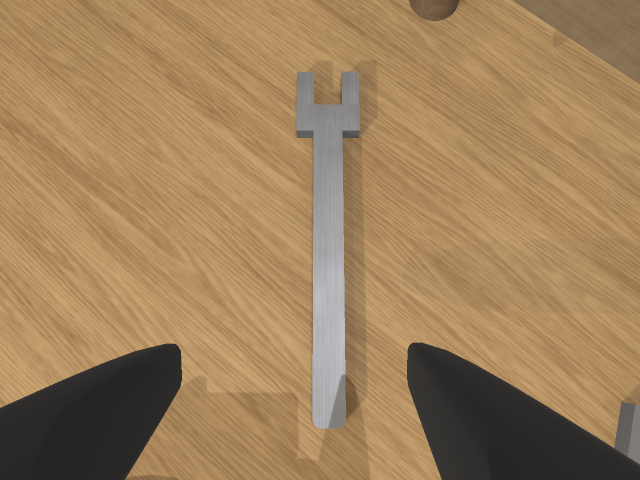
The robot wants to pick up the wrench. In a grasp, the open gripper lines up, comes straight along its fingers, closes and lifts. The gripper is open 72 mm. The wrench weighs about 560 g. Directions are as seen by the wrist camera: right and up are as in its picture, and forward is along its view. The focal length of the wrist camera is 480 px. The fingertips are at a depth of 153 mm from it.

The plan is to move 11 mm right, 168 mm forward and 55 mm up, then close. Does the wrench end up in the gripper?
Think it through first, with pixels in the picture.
Open fingertips: [271, 218] and [378, 217]
Their height above the table: 19 mm
Way in: clear.
Between the pads: nothing. They close 4 mm short of it.
Answer: No

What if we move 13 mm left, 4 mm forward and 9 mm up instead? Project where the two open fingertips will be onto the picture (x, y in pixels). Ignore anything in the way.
[145, 334] and [365, 333]

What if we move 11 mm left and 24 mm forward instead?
[170, 348] and [365, 347]
